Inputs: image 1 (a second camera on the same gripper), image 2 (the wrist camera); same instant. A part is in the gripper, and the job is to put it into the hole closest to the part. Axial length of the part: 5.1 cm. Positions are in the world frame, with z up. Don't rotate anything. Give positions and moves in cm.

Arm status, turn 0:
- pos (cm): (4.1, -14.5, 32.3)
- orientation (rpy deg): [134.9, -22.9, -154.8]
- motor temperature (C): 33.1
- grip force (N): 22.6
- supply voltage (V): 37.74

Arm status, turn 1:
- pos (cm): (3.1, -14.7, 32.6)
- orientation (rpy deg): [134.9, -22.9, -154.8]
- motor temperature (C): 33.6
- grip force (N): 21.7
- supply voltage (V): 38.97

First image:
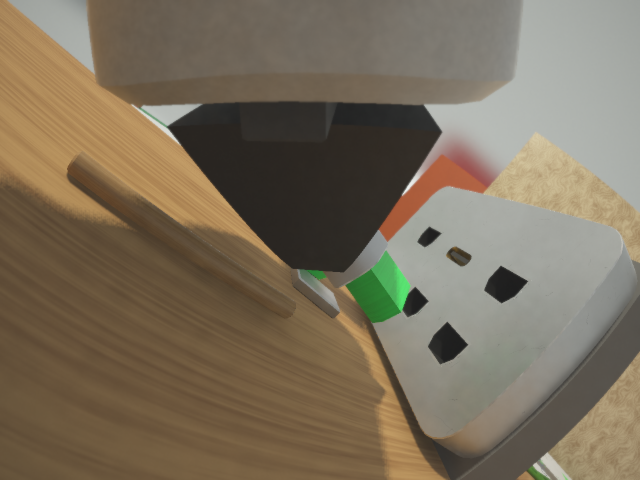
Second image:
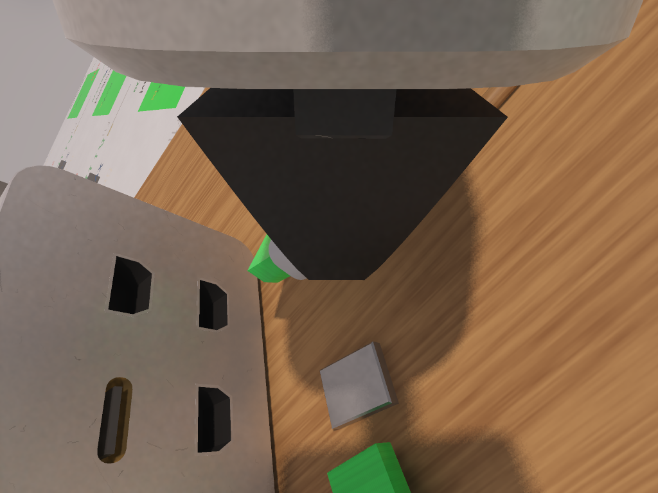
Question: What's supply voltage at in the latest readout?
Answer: 38.97 V
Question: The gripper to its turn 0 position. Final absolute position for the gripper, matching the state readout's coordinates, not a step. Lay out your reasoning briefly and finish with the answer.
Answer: Now at (3.1, -14.7, 32.6)
Move by (1.0, 0.2, -0.3)
x: 3.1 + 1.0 = 4.1
y: -14.7 + 0.2 = -14.5
z: 32.6 - 0.3 = 32.3
So: (4.1, -14.5, 32.3)
